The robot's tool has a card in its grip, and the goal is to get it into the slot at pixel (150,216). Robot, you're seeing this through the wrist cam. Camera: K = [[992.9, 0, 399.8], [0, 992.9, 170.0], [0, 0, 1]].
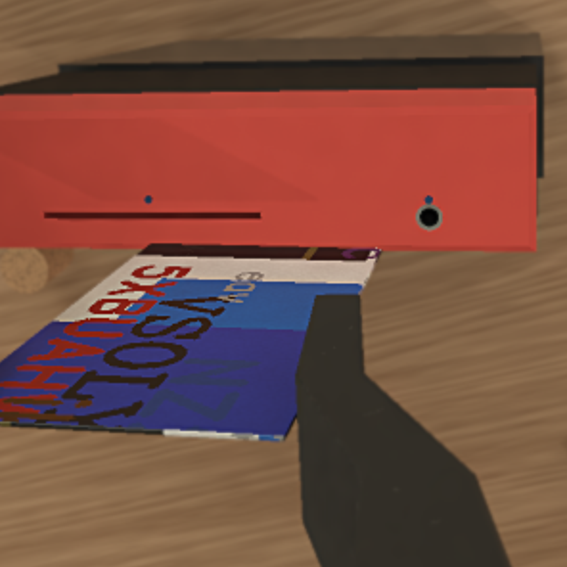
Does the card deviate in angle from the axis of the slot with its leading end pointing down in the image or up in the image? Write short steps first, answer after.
Leading end at [264, 247]
50 mm back along its center line: [188, 332]
If it were straight, that would be at [192, 322]
The difference has a component of 10.3 px down in the image
At about 5.31 px/mm, that's 10.3 / 5.31 = 1.9 mm
Its tail end leans asin(1.9 / 50) = 2° that way, so its leading end points up in the image
Final answer: up
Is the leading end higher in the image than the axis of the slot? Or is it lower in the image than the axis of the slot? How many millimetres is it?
3.6 mm lower
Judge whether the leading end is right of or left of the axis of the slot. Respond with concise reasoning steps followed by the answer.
Leading end at [264, 247], slot at [150, 216]
Gap along the axis ≈ 10.8 mm
Pushed straight in, it lands at [276, 235]
Its miss has a component of 126.0 px right
Scale that way ≈ 4.04 px/mm
Offset = 126.0 / 4.04 = 31.2 mm
Final answer: right
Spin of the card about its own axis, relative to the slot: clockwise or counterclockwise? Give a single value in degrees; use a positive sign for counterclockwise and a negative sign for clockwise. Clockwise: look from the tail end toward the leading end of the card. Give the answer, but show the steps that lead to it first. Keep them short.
Across its leading end, its midline runs from [157, 244] to [375, 250]
Matched to the slot, that would run from [157, 246] to [375, 248]
So it's rolled about 1° clockwise
Final answer: -1
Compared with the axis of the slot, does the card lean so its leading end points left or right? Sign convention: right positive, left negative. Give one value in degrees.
1
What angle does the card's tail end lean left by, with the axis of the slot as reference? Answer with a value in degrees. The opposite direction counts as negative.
1
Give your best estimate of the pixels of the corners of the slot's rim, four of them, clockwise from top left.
[45, 212], [257, 213], [257, 220], [46, 219]
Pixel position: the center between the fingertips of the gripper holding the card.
[145, 363]
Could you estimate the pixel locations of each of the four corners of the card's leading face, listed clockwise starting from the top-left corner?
[157, 242], [375, 248], [375, 252], [157, 246]
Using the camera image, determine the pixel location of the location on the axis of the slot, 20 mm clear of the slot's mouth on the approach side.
[116, 238]
